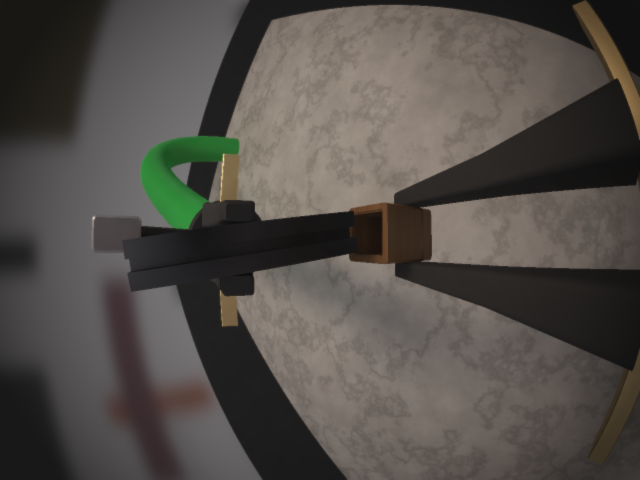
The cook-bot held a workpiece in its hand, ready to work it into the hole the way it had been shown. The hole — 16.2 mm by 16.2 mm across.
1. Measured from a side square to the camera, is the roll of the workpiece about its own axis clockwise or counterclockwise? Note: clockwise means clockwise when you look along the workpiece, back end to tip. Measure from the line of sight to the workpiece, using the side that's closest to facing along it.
Clockwise
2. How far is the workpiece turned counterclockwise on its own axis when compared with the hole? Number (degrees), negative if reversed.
-2
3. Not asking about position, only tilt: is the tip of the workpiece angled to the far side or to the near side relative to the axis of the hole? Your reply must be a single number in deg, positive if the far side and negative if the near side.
-6
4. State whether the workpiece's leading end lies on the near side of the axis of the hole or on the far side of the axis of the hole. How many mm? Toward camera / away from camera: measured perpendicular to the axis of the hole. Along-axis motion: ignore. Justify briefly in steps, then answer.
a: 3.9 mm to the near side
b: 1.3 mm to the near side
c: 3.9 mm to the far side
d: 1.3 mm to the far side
Tip at [345, 231], hole at [366, 233]
Gap along the axis ≈ 7.4 mm
Pushed straight in, it lands at [359, 232]
Its miss has a component of 6.4 px to the far side
Scale that way ≈ 1.66 px/mm
Offset = 6.4 / 1.66 = 3.9 mm
Final answer: c
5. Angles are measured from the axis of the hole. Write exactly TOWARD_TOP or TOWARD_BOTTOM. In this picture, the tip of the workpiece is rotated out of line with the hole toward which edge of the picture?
TOWARD_TOP
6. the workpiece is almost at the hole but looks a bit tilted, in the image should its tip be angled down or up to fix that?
its tip should be angled down.
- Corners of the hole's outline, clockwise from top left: [352, 215], [380, 211], [380, 255], [353, 254]
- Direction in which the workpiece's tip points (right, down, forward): [0.89, -0.14, 0.43]
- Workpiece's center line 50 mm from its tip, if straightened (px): [209, 228]
